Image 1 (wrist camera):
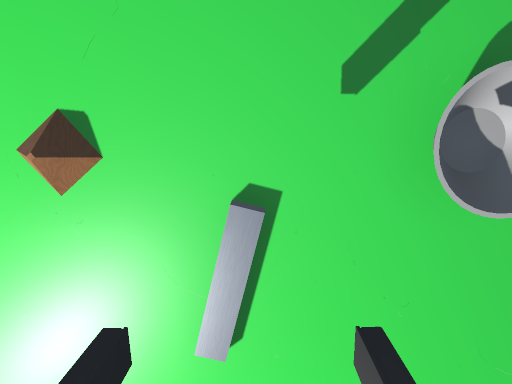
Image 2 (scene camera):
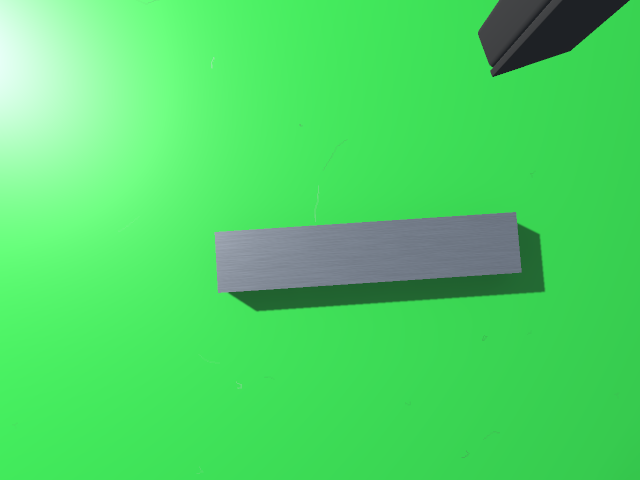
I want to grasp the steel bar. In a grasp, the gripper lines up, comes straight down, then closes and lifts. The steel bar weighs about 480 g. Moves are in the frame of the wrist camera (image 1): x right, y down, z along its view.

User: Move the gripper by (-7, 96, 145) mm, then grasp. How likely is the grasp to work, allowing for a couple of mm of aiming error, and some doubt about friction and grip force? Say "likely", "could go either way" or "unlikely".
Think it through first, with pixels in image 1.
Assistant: Open fingertips: (189, 367) and (294, 367)
Their height above the table: 5 mm
Way in: clear.
Between the pads: nothing. They close 6 mm to the side of it.
Answer: unlikely

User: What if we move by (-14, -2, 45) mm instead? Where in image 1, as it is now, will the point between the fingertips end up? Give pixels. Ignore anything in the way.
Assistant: (221, 302)
